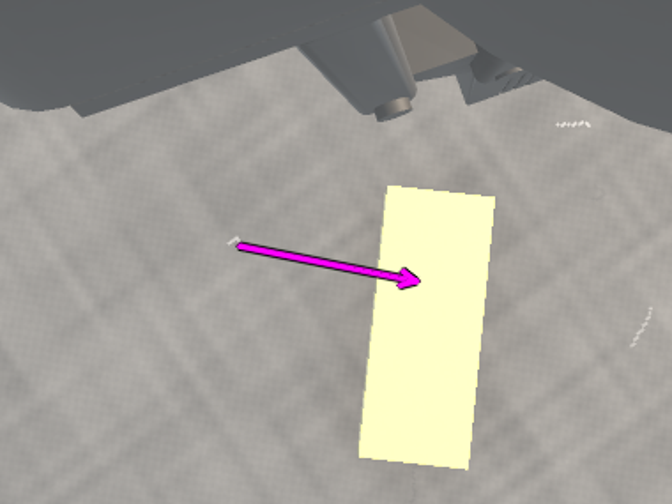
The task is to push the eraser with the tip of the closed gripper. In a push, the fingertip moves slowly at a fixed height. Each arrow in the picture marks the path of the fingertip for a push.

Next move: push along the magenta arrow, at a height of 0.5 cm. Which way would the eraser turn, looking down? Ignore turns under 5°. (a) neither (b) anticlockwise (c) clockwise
c
